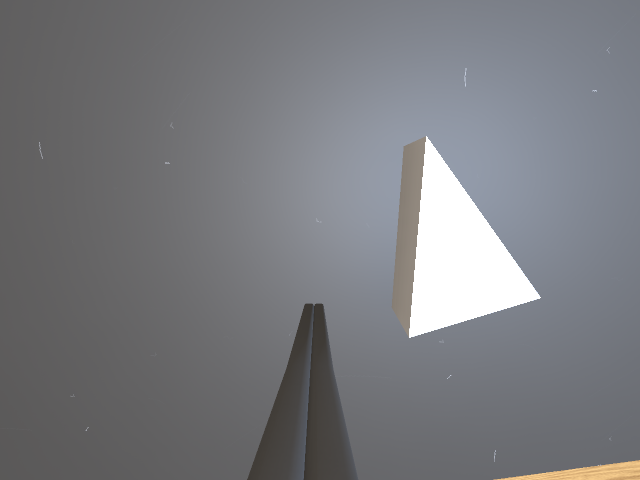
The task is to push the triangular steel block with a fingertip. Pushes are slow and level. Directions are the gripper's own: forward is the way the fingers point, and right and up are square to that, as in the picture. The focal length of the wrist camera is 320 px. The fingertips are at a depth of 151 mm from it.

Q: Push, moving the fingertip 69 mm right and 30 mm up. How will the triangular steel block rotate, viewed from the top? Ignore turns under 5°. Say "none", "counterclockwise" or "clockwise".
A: none

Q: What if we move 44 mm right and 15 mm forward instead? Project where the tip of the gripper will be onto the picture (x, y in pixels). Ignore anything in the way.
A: (399, 299)
